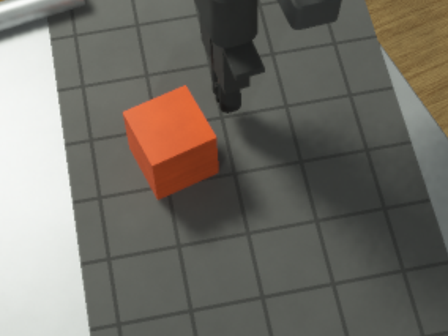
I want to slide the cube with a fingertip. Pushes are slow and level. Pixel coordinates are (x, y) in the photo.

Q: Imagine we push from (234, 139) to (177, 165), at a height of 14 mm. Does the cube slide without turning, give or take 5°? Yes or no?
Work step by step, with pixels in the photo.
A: In the photo, it goes mostly left.
The center of mass is at (171, 143). Projected to the push's height, it's at (172, 150).
The push's line passes below the center of mass.
Pushing left, below the center of mass, turns it clockwise.
Answer: No
